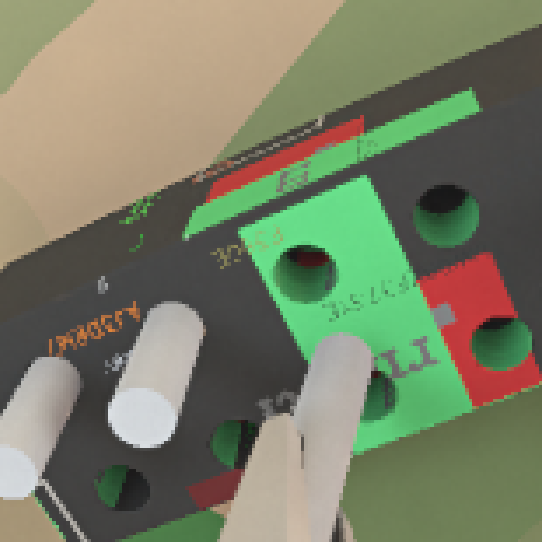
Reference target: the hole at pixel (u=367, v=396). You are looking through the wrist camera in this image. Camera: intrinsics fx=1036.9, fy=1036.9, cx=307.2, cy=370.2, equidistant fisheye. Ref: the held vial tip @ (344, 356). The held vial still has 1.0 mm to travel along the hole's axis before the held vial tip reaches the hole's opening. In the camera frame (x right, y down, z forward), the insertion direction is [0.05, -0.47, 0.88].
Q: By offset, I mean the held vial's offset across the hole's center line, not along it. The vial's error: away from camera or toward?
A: Toward the camera.
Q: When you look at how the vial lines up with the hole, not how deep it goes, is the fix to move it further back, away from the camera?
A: Yes
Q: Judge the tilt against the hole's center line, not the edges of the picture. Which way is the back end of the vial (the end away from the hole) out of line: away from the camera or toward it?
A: Away from the camera
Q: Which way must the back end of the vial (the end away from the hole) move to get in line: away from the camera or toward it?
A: Toward it
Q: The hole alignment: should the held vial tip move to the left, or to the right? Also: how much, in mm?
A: 5.2 mm right
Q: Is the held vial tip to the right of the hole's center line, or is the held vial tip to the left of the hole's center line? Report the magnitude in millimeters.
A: 5.2 mm left
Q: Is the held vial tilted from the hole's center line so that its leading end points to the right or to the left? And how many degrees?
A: 7 deg right
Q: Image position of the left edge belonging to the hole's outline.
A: (337, 396)
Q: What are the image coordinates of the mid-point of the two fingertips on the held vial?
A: (309, 470)
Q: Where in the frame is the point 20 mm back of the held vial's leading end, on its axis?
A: (329, 407)
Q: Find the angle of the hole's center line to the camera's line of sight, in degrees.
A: 30
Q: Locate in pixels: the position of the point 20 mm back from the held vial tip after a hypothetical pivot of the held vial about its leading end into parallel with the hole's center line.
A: (342, 403)
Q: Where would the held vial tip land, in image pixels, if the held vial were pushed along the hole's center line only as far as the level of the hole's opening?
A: (344, 354)
